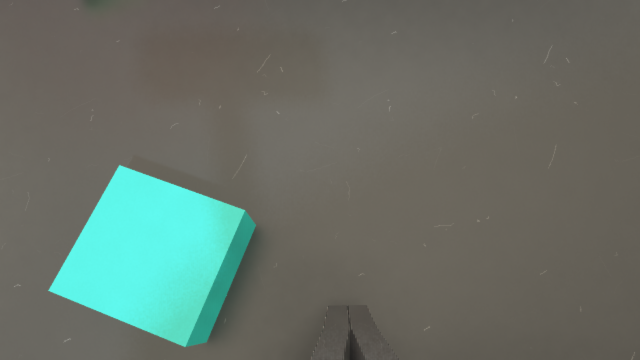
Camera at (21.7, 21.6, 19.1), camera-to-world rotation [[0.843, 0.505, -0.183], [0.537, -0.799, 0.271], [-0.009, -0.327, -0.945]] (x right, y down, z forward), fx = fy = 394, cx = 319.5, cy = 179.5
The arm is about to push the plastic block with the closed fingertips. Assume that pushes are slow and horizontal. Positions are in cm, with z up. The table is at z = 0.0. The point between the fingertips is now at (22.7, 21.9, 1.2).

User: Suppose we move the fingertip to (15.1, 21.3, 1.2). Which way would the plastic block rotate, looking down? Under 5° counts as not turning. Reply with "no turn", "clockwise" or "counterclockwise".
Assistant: counterclockwise
